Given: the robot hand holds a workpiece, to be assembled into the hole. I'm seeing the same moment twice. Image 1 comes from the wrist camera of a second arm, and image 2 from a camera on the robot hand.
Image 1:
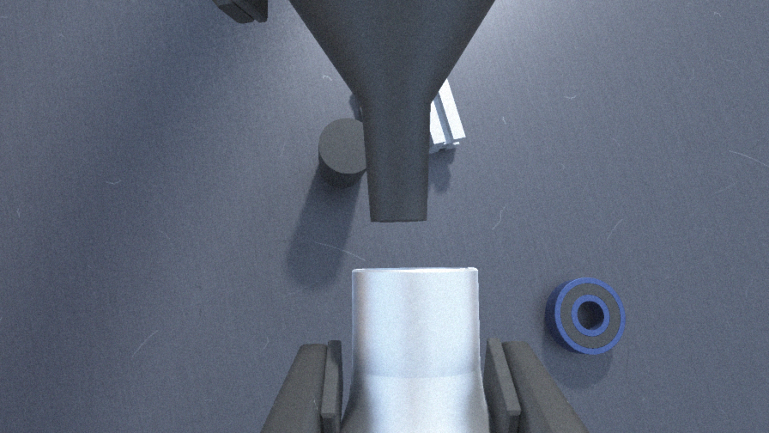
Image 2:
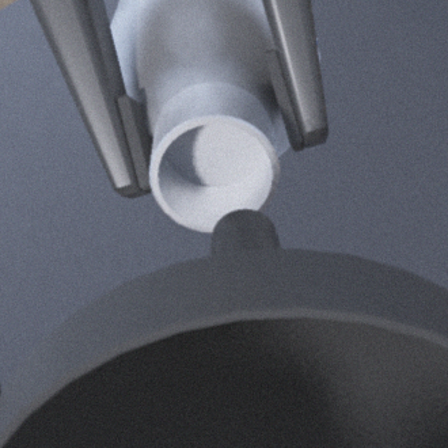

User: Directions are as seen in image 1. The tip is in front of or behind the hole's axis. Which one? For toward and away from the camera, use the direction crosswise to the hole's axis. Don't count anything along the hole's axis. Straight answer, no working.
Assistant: behind
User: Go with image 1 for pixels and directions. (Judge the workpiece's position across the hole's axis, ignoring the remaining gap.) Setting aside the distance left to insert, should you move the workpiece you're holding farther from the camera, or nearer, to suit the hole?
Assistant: Nearer
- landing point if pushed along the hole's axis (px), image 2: (242, 212)
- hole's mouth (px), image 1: (414, 268)
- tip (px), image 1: (398, 220)
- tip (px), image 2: (244, 238)
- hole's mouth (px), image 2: (215, 176)
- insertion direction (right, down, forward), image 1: [0.01, 1.00, -0.07]
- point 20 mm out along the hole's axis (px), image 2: (216, 234)
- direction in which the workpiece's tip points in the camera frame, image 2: [-0.02, -0.38, 0.92]
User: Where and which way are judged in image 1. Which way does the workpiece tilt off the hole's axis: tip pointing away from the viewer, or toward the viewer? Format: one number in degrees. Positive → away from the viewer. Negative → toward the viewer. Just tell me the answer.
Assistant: 1.1
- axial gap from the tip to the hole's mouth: 9.0 mm
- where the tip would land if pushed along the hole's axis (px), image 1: (399, 268)
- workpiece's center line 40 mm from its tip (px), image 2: (259, 393)
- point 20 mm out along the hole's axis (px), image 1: (412, 156)
